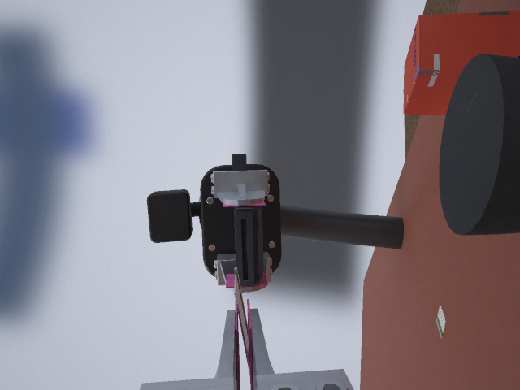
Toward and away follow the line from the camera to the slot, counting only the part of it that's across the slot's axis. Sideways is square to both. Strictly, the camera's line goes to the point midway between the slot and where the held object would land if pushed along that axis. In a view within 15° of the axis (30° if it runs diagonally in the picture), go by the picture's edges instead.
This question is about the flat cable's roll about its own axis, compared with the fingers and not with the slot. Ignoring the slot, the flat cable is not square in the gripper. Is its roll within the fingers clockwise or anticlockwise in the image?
Anticlockwise
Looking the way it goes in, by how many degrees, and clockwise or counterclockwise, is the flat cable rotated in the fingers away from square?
It's rotated 8° counterclockwise away from square.
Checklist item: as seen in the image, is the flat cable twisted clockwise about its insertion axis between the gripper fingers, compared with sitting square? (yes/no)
No
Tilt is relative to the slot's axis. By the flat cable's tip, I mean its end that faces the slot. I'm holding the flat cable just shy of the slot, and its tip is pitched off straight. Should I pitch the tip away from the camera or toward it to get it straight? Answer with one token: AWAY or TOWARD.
TOWARD
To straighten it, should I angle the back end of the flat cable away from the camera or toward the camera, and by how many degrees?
Away from the camera, 7 degrees
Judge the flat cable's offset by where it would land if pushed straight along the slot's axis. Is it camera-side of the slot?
No.
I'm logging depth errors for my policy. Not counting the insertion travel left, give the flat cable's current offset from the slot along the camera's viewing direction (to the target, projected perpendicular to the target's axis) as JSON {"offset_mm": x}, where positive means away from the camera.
{"offset_mm": 10}
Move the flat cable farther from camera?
No
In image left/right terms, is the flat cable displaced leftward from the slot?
No
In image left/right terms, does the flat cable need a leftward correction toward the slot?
Yes
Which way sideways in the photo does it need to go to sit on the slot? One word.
left
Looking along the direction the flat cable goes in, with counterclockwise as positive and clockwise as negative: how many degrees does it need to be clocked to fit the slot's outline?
-8°
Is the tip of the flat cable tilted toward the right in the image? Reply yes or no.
no
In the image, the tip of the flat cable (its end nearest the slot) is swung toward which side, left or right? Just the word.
left
